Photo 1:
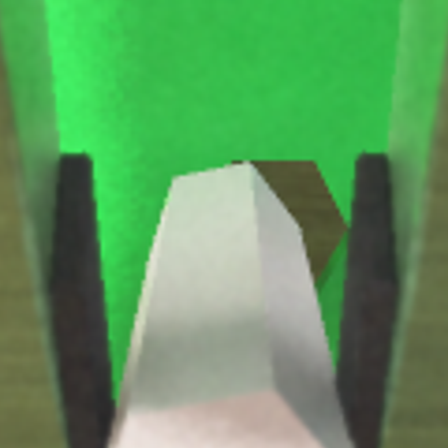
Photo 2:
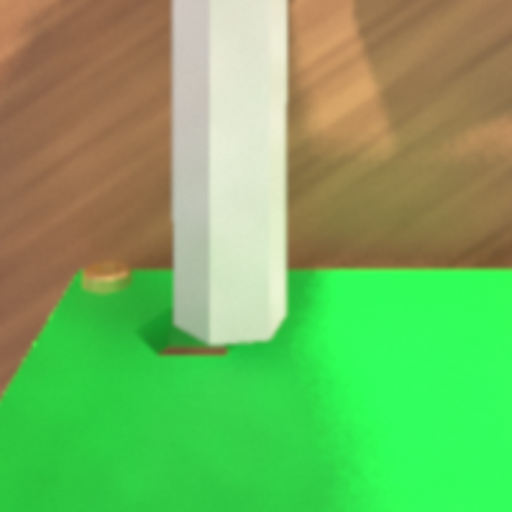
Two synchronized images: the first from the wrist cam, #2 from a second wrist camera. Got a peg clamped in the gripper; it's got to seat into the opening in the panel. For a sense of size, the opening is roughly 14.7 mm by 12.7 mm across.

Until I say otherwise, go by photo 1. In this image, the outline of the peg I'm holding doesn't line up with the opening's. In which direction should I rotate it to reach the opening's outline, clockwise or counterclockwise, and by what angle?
Clockwise, 11°.
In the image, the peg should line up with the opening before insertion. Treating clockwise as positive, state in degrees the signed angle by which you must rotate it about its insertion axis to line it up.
+11°
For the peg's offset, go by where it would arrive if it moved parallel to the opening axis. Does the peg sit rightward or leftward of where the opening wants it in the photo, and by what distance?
Leftward, 4.4 mm
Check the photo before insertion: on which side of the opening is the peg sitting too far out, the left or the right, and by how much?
The left, 4.4 mm
